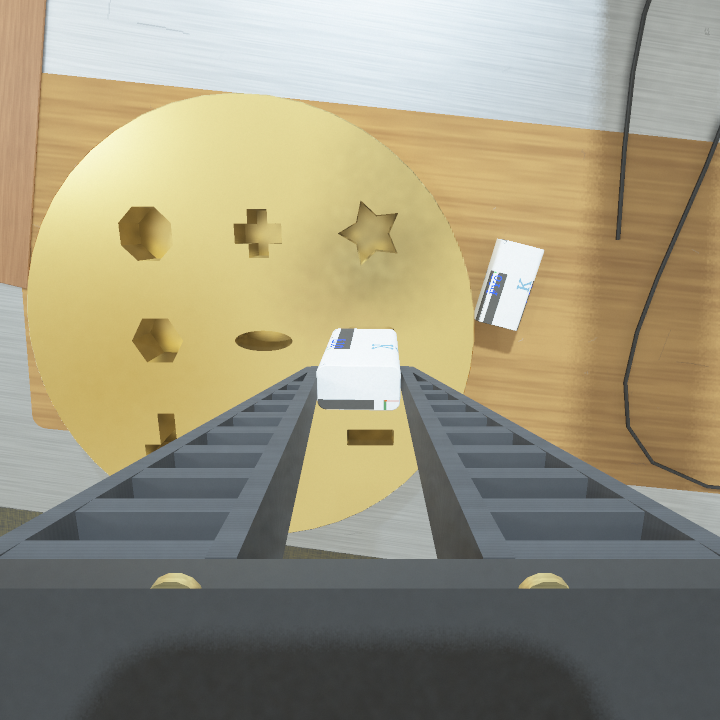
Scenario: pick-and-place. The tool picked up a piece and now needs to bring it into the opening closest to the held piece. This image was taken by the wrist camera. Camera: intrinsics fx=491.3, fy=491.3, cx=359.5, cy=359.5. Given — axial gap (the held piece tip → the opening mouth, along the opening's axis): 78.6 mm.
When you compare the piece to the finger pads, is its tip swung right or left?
right
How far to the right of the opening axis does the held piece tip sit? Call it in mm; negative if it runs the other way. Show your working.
Tip at (364, 346), opening at (370, 341)
Gap along the axis ≈ 78.6 mm
Pushed straight in, it lands at (365, 312)
Its miss has a component of 5.2 px left
Scale that way ≈ 1.85 px/mm
Offset = 5.2 / 1.85 = 2.8 mm
Answer: -2.8
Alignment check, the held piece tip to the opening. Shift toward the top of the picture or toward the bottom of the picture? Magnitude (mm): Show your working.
Tip at (364, 346), opening at (370, 341)
Gap along the axis ≈ 78.6 mm
Pushed straight in, it lands at (365, 312)
Its miss has a component of 28.5 px toward the top of the picture
Scale that way ≈ 1.82 px/mm
Offset = 28.5 / 1.82 = 15.7 mm
Answer: 15.7 mm down
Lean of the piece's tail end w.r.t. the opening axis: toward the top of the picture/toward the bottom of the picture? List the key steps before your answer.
Tip at (364, 346)
30 mm back along its center line: (360, 371)
If it were straight, that would be at (363, 368)
The difference has a component of 3.1 px toward the bottom of the picture
At about 2.98 px/mm, that's 3.1 / 2.98 = 1.0 mm
Its tail end leans asin(1.0 / 30) = 2° that way, so its tip points toward the top of the picture
Answer: down
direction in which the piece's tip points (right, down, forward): [0.05, -0.29, 0.96]
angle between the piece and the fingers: 4°
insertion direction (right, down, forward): [0.02, -0.26, 0.97]
